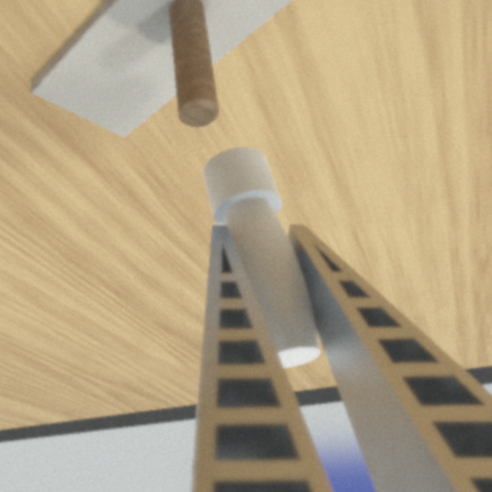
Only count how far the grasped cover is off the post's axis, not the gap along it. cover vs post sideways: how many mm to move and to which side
7.2 mm, left

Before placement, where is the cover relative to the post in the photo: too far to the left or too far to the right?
It's too far to the right.

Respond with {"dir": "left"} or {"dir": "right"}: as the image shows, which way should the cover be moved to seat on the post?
{"dir": "left"}

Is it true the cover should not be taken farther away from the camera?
Yes

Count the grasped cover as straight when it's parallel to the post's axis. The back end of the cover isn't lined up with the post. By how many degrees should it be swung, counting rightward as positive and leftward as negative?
-6°

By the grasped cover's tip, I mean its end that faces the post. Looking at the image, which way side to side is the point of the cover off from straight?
Left
